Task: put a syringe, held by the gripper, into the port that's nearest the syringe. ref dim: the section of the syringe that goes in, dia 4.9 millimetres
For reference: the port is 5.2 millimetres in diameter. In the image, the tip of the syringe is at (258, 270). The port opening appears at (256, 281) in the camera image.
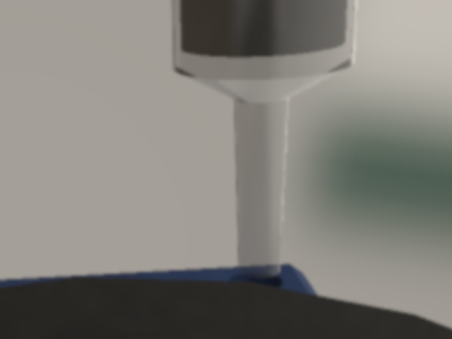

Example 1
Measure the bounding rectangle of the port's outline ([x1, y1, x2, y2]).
[229, 272, 283, 291]

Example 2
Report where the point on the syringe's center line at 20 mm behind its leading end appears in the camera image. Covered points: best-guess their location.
(261, 61)

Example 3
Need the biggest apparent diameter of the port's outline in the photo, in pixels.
54 px

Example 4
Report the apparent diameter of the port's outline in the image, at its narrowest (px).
19 px

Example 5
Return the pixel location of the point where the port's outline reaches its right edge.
(283, 281)

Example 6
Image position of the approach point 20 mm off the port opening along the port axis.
(258, 82)

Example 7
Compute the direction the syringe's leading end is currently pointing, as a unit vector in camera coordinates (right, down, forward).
[0.08, 0.94, 0.33]

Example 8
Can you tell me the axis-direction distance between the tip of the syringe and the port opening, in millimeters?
2.3 mm

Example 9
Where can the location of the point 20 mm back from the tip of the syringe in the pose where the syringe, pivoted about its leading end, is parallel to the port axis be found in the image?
(261, 61)

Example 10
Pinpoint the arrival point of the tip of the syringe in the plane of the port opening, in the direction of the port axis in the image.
(258, 292)

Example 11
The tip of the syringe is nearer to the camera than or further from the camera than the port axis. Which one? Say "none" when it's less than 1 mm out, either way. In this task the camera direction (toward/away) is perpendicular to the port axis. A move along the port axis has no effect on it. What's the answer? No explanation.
nearer

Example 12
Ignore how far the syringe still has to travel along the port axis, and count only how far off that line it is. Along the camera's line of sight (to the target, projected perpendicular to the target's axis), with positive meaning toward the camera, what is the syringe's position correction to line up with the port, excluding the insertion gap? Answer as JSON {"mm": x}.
{"mm": -3.0}

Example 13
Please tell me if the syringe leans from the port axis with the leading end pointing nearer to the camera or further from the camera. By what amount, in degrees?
0°

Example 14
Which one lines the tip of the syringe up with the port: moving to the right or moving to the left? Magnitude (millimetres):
left, 0.3 mm

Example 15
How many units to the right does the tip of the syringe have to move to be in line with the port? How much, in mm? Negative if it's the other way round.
-0.3
